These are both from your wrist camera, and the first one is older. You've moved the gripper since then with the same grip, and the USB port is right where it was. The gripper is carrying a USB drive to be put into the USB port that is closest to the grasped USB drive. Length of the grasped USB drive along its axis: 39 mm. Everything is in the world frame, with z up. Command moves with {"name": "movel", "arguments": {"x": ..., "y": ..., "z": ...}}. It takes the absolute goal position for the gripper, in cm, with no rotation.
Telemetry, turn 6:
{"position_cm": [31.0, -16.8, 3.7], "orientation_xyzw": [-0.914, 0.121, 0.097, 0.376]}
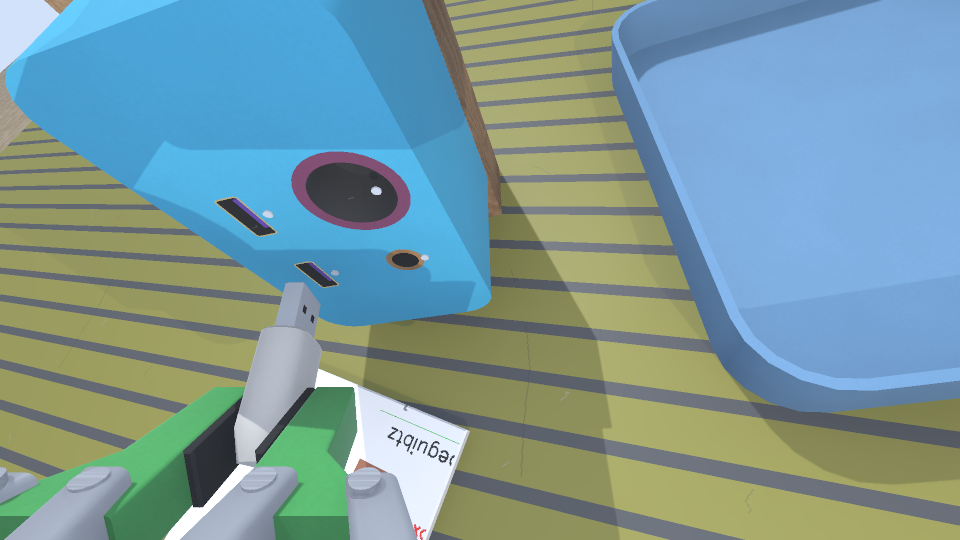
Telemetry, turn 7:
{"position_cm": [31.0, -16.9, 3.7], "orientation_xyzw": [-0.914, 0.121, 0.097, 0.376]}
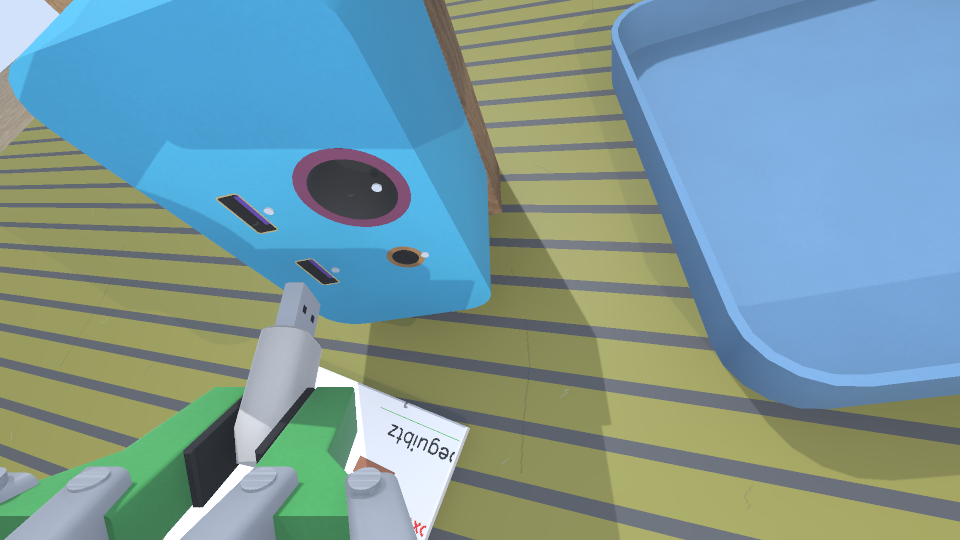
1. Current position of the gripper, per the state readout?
[31.0, -16.9, 3.7]
